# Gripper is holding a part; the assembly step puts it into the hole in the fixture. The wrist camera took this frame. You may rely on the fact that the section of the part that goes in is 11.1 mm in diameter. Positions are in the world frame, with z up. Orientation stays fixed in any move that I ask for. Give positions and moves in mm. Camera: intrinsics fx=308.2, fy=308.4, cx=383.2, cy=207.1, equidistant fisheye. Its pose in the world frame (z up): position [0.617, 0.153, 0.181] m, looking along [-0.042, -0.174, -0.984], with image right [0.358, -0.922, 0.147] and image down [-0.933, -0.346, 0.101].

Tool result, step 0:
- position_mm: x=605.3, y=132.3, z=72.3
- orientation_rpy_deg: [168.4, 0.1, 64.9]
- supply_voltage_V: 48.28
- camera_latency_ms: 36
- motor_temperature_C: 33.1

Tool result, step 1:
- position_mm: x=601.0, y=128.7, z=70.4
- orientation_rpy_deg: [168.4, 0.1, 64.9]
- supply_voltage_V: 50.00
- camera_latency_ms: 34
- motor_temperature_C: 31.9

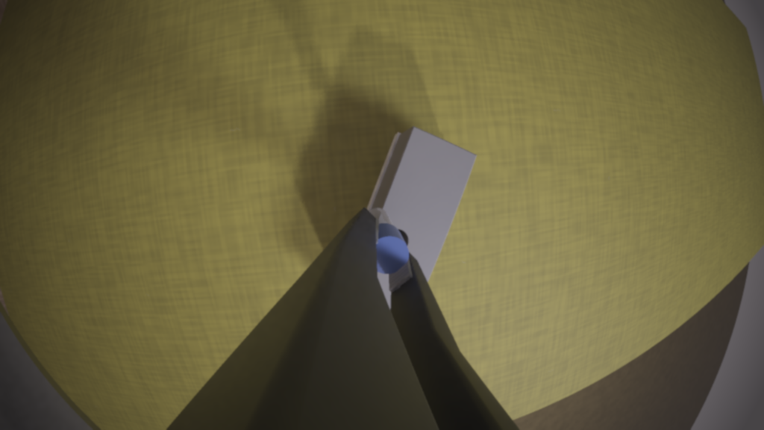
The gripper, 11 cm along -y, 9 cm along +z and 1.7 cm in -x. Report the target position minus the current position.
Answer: x=-17.0, y=-110.0, z=90.0
